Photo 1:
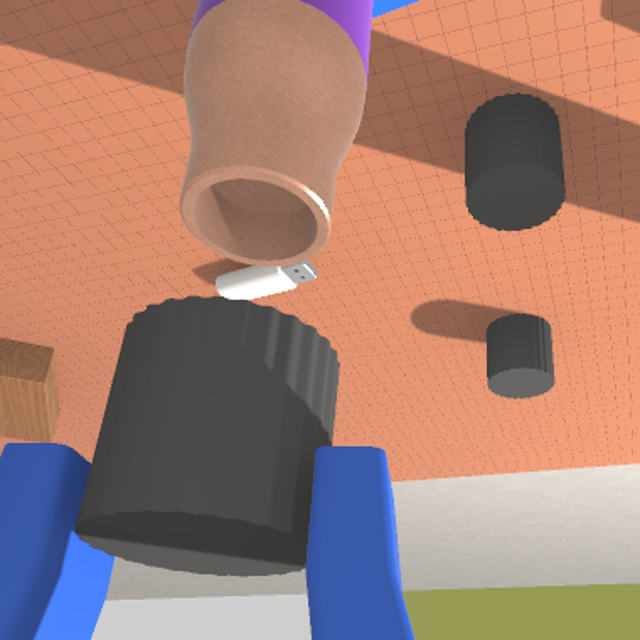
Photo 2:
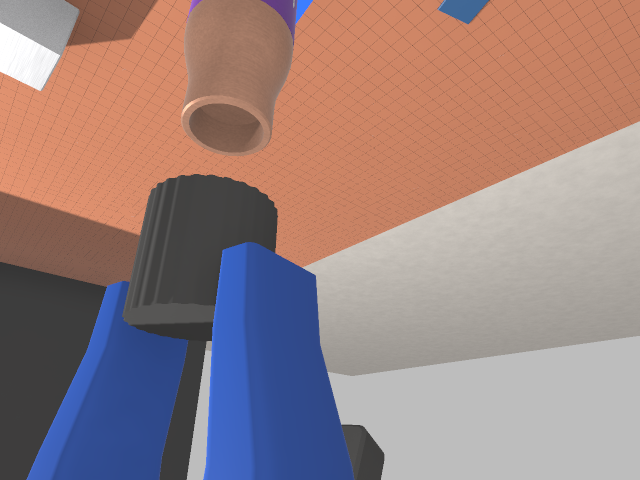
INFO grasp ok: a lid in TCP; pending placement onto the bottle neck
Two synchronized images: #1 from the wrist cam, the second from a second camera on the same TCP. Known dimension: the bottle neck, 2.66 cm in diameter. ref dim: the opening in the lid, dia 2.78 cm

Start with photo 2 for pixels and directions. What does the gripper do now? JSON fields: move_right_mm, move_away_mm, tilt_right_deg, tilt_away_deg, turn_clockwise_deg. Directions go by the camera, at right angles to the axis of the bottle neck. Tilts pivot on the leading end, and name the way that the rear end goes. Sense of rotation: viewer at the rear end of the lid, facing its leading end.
{"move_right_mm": -0.2, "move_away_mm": 0.0, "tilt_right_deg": -1, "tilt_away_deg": 0, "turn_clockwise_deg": 0}

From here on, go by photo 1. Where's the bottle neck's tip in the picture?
[256, 222]

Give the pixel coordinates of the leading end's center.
[235, 356]

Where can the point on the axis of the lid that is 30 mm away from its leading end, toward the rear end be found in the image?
[203, 538]

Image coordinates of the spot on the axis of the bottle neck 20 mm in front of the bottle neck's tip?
[241, 318]

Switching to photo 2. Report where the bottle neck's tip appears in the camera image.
[226, 129]

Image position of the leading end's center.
[215, 210]

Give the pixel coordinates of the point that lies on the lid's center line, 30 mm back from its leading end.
[199, 319]

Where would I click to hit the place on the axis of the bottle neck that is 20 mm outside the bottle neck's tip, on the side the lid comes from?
[217, 186]

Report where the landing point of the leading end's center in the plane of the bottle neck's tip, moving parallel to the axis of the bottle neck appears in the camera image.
[227, 130]

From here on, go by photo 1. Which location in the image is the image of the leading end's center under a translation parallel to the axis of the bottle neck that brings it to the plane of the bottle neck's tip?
[255, 222]

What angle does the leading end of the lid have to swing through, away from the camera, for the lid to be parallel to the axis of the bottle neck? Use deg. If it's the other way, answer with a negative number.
0
